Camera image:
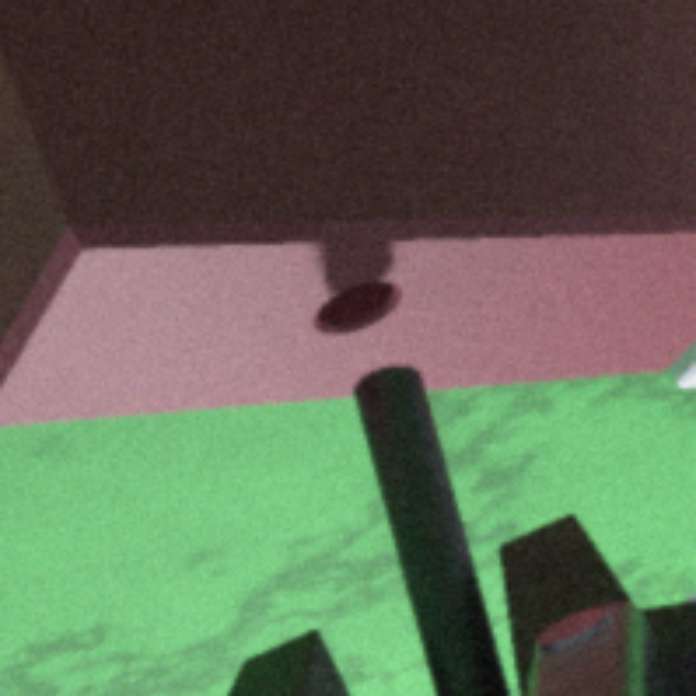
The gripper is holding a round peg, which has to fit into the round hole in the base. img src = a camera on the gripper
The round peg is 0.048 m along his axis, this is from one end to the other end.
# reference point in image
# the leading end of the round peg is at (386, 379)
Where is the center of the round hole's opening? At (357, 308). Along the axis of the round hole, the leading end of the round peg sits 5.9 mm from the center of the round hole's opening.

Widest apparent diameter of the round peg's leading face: 71 px
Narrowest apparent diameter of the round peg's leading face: 27 px
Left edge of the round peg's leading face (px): (352, 389)
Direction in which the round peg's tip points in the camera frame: [-0.26, -0.93, 0.25]
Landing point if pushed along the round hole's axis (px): (360, 319)
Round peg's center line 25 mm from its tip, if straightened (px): (498, 646)
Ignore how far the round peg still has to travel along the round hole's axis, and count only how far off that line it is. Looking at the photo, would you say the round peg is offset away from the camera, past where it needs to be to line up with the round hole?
Yes
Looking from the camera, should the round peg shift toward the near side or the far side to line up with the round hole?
Near side
